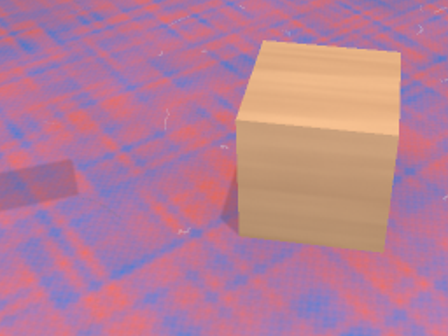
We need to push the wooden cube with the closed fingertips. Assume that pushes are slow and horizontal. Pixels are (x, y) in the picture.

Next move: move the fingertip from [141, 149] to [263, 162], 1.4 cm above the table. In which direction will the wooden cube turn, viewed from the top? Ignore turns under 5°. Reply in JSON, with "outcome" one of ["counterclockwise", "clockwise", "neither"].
{"outcome": "counterclockwise"}
